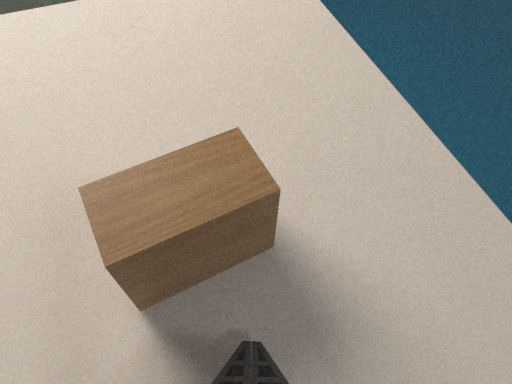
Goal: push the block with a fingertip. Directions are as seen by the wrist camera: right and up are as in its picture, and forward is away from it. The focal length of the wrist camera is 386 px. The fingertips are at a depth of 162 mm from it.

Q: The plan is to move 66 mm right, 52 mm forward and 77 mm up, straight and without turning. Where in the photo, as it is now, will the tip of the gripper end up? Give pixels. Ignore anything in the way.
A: (371, 175)

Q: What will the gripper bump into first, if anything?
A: Nothing
